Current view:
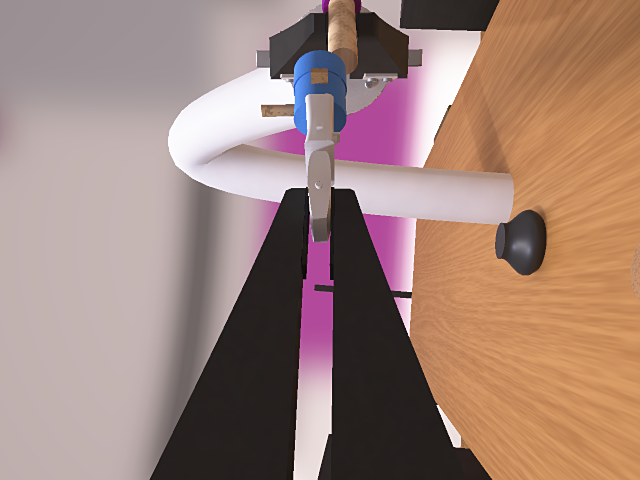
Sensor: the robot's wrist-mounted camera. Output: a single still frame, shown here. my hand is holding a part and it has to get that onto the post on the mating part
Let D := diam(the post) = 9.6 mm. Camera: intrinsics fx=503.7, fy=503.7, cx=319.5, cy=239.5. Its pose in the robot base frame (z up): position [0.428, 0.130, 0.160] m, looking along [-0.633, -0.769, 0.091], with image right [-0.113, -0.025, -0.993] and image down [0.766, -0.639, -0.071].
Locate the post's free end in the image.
x=342, y=61

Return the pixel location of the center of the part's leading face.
x=320, y=71

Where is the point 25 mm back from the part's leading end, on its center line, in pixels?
x=320, y=129

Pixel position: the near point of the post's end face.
x=343, y=47

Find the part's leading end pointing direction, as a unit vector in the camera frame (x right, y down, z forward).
[0.00, -0.84, 0.54]

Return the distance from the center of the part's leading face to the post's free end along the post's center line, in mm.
3.3

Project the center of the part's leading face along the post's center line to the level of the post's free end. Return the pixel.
x=320, y=66

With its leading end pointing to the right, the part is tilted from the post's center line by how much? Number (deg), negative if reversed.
-0.8

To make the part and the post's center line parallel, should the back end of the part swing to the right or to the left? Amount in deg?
0.8° left

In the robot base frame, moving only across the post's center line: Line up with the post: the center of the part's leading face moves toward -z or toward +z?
-z

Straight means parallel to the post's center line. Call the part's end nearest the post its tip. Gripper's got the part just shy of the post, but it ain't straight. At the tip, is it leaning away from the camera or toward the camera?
Toward

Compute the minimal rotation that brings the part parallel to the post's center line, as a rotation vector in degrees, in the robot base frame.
[1, -1, 7]

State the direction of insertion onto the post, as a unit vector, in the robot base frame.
[-1.00, 0.00, 0.10]

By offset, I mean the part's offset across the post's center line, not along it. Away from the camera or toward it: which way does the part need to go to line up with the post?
toward

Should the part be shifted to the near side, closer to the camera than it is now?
Yes

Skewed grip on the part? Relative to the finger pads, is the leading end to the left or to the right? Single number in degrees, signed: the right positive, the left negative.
-1.4

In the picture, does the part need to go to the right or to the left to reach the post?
It needs to go to the right.

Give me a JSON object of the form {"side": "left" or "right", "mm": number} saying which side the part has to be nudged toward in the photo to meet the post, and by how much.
{"side": "right", "mm": 7.3}
